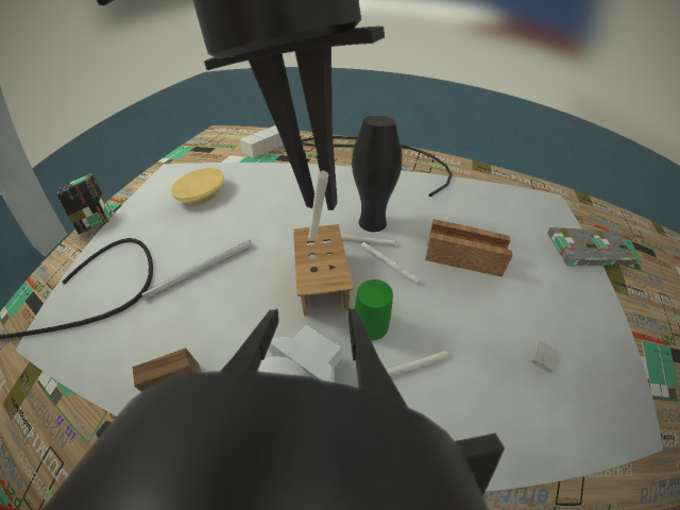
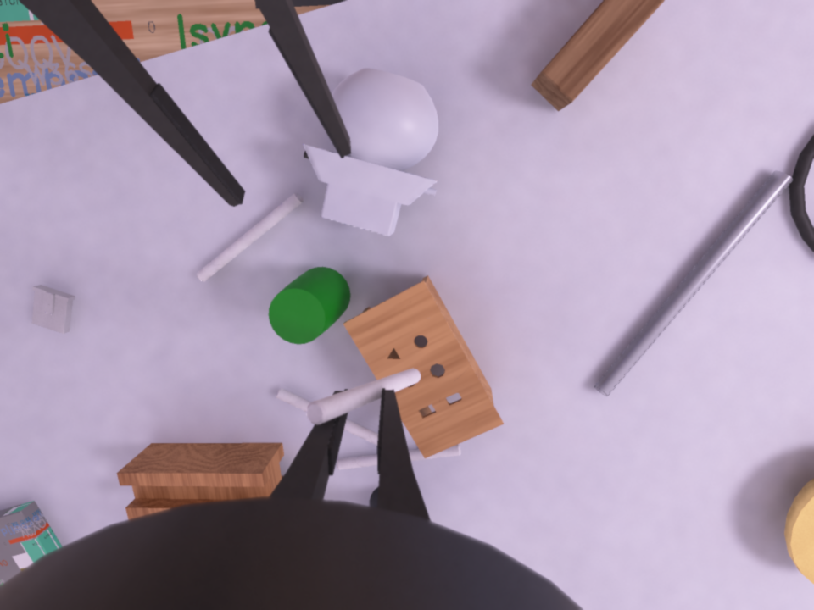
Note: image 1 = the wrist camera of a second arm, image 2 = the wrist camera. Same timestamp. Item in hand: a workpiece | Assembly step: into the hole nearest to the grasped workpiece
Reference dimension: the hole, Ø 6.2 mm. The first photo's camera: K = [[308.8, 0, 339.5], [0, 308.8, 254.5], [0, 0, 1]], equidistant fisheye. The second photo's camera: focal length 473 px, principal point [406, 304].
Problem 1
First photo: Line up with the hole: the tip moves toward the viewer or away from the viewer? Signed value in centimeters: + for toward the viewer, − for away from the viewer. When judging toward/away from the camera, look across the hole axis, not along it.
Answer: 0.22

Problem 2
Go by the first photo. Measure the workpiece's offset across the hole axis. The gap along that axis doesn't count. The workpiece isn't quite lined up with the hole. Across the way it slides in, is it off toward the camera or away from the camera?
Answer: away

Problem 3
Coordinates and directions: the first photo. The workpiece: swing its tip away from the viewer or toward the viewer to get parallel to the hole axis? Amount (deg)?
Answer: 20° toward

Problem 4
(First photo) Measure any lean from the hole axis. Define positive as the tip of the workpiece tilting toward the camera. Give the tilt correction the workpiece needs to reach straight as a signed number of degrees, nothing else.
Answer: 20
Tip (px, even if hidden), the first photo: [312, 237]
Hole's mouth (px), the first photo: [314, 269]
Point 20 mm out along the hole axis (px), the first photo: [312, 251]
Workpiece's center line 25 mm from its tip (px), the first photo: [315, 218]
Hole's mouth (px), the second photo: [420, 341]
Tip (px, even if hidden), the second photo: [414, 375]
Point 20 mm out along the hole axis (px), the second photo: [417, 358]
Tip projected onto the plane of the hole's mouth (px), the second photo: [420, 347]
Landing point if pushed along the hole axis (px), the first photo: [315, 267]

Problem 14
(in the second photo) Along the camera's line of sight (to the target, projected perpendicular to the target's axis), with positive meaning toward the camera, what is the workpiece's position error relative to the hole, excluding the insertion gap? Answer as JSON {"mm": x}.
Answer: {"mm": -2.6}

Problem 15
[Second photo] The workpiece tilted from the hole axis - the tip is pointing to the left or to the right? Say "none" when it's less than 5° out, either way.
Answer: Right
